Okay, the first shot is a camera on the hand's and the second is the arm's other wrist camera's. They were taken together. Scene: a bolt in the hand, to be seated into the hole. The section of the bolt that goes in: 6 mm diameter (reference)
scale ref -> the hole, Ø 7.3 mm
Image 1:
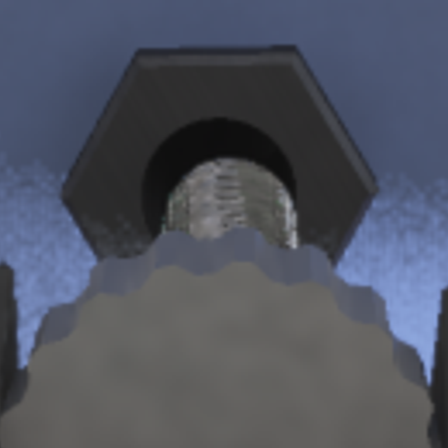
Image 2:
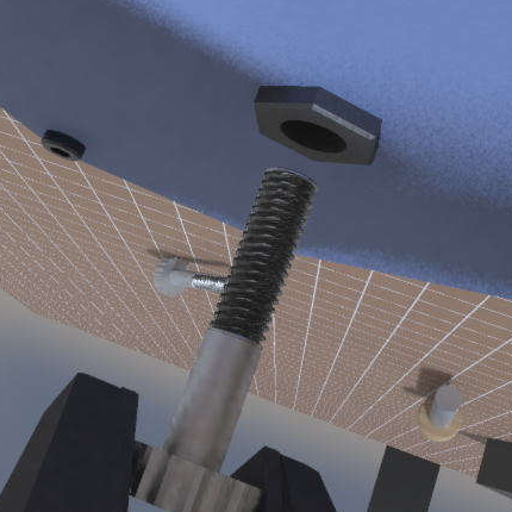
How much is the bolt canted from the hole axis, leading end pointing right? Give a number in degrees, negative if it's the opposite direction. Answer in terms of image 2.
0

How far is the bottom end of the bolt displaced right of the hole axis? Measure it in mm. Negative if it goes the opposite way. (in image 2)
-0.6

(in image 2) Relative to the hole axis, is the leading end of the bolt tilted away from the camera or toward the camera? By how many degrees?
0°

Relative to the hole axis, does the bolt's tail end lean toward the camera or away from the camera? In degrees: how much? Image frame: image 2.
0°
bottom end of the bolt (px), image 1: (230, 222)
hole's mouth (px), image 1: (218, 195)
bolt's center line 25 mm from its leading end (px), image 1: (222, 398)
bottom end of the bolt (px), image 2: (292, 178)
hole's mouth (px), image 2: (313, 136)
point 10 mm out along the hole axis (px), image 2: (282, 223)
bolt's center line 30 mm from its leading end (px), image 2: (189, 463)
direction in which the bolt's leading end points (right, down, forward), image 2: [0.35, -0.89, 0.28]
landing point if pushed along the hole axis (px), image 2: (308, 134)
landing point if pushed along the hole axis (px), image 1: (231, 195)
